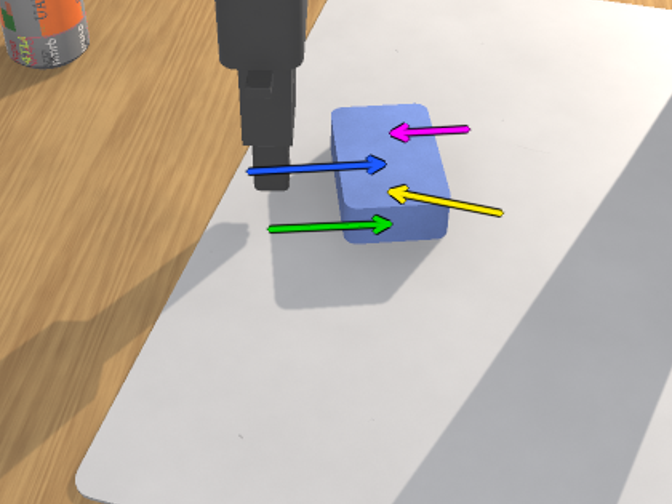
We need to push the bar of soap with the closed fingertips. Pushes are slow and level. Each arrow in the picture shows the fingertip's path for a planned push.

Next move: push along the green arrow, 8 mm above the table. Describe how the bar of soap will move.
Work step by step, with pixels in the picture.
The push goes from [270, 229] to [388, 224].
In the picture, it goes mostly right.
The center of mass is at [387, 170]. Projected to the push's height, it's at [386, 176].
The push's line passes below the center of mass.
Pushing right, below the center of mass, turns it counterclockwise.
Answer: It slides, and turns counterclockwise by about 30° (seen from above).
